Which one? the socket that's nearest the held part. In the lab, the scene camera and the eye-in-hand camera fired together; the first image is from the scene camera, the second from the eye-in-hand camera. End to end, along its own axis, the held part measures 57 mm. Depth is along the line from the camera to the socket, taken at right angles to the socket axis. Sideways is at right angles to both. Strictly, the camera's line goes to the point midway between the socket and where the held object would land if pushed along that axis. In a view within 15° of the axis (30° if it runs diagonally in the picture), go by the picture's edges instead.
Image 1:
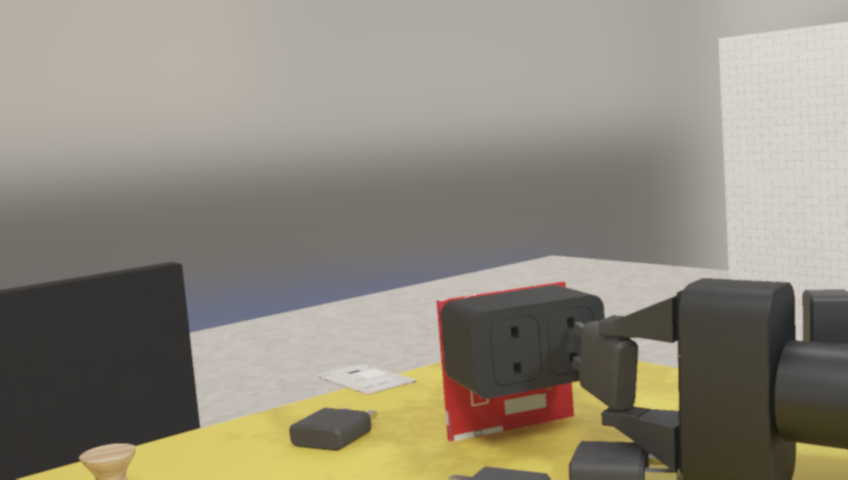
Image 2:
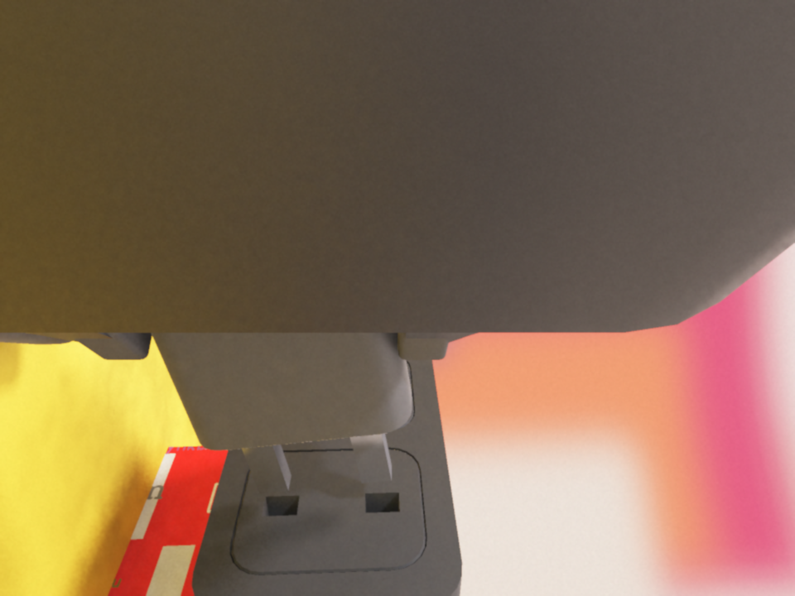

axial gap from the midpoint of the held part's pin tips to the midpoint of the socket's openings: 6.3 mm
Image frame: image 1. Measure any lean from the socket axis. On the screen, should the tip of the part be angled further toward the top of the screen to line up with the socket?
No
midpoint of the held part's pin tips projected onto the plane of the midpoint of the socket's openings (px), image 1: [570, 342]
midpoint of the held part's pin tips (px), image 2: [326, 481]
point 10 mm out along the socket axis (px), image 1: [580, 344]
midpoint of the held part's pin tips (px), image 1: [575, 344]
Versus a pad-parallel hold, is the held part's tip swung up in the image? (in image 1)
yes
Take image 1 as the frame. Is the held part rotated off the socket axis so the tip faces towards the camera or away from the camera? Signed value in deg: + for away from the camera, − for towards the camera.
-3.2
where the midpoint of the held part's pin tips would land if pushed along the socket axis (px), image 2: [328, 500]
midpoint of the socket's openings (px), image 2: [331, 504]
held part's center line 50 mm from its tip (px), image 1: [619, 373]
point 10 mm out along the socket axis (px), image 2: [328, 472]
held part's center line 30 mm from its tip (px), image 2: [293, 371]
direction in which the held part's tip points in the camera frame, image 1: [-0.35, -0.22, 0.91]
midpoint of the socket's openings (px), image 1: [572, 340]
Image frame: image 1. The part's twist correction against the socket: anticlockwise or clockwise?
The twist correction is anticlockwise.
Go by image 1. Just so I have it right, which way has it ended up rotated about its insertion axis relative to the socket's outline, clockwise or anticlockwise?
Clockwise
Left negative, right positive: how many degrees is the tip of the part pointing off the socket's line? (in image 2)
7.9°
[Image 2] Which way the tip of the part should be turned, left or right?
It should be turned to the left.
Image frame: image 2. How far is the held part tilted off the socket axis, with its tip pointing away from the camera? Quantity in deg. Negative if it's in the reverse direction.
-1.6
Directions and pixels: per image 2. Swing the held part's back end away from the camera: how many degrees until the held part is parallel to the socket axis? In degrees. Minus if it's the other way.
-1.6
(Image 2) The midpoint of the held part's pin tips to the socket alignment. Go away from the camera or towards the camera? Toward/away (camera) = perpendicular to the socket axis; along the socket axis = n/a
towards
